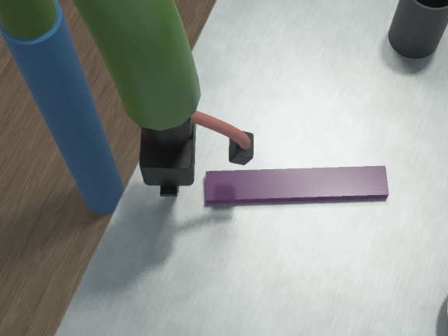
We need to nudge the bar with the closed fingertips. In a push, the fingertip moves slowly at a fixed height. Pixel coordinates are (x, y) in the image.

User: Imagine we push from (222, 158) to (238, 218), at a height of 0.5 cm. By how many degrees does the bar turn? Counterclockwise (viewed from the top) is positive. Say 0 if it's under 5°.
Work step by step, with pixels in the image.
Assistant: In the image, it goes mostly down.
The center of mass is at (296, 184).
The push's line passes left of the center of mass.
Pushing down, left of the center of mass, turns it counterclockwise.
Answer: 28
